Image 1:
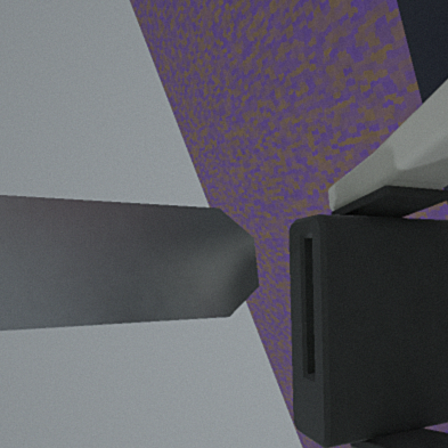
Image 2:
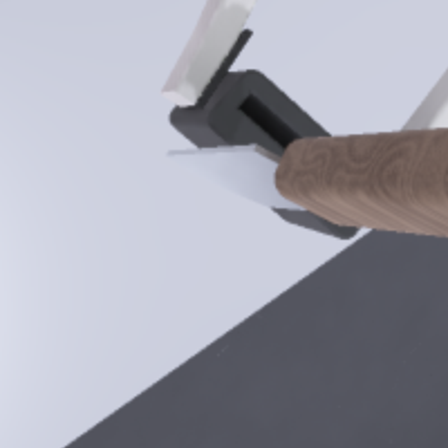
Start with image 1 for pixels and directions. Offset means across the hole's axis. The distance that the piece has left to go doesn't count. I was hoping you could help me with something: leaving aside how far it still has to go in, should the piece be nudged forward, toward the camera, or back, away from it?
forward
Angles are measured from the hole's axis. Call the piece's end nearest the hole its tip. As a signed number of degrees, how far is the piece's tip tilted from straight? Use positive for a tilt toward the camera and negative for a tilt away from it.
-4°
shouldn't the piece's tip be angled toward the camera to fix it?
yes
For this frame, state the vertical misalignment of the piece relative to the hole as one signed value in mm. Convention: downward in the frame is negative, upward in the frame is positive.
+10.6 mm
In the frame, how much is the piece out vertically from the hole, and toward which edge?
10.6 mm, toward the top edge
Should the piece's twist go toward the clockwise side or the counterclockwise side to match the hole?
clockwise
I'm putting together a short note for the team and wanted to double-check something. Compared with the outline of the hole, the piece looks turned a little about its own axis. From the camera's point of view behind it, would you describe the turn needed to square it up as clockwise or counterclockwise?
Clockwise
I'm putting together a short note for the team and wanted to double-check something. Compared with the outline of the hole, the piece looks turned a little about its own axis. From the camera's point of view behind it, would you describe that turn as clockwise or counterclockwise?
Counterclockwise
